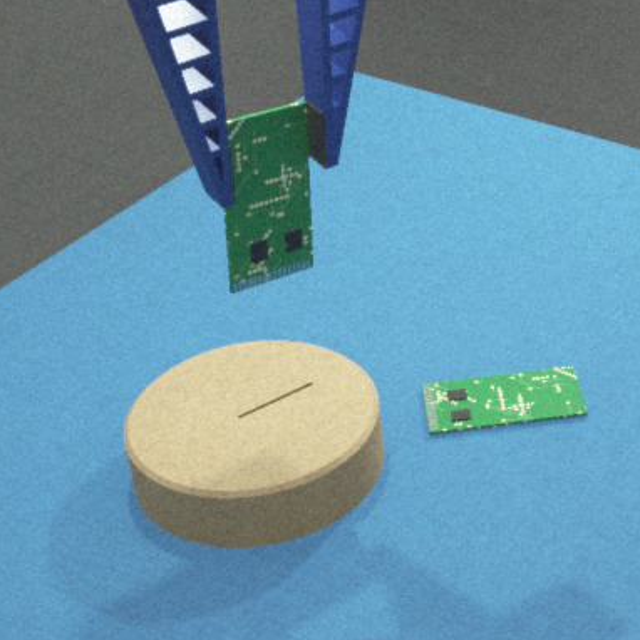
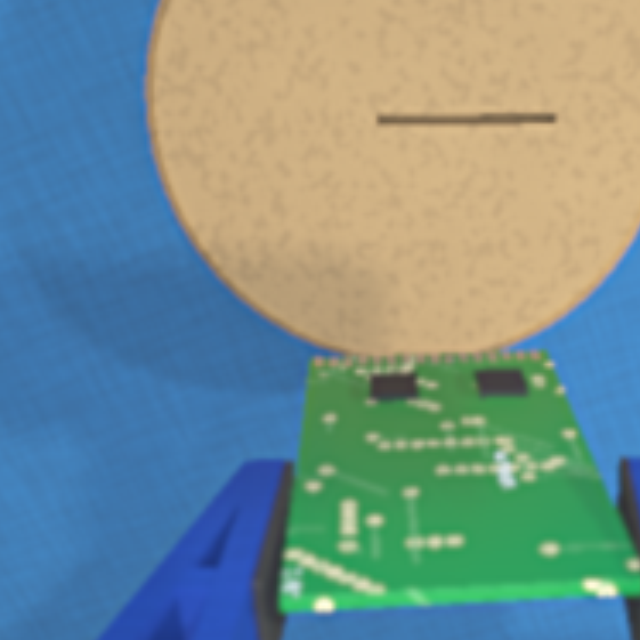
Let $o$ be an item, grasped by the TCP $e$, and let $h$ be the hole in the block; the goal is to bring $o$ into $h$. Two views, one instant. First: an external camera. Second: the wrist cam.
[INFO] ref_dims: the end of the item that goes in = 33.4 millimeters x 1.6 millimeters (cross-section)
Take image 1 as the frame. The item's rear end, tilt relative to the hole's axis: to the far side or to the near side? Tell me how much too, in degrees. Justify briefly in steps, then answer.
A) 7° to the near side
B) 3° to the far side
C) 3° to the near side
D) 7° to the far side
If it were straight, the item would be seen about 57° from end-on
It's seen about 60° from end-on
Its rear end leans 60 - 57 = 3° to the far side, so its tip points to the near side
Answer: B
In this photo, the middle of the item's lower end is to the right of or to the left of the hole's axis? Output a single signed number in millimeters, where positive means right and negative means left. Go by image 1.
5.4
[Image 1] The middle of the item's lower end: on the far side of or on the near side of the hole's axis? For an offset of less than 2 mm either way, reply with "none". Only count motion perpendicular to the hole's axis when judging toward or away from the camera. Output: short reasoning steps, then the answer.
Tip at (272, 279), hole at (276, 400)
Gap along the axis ≈ 71.0 mm
Pushed straight in, it lands at (295, 432)
Its miss has a component of 35.0 px to the near side
Scale that way ≈ 1.55 px/mm
Offset = 35.0 / 1.55 = 22.6 mm
Answer: Near side
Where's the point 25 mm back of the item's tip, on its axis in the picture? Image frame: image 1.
(268, 218)
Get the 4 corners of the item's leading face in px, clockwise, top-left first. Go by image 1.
(230, 292), (311, 265), (313, 267), (232, 294)
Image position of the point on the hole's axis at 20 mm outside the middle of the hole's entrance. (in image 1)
(269, 359)
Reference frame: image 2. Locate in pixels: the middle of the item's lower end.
(429, 358)
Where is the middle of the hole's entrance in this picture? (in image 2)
(466, 119)
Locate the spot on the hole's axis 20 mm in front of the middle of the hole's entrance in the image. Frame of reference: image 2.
(465, 136)
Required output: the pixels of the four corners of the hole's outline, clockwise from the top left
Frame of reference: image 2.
(375, 114), (556, 113), (556, 123), (376, 125)
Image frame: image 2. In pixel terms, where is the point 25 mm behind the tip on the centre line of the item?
(439, 425)
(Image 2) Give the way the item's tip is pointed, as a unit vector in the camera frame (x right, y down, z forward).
[-0.09, -0.39, 0.91]
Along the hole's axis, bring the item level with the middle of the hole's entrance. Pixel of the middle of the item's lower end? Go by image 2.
(442, 238)
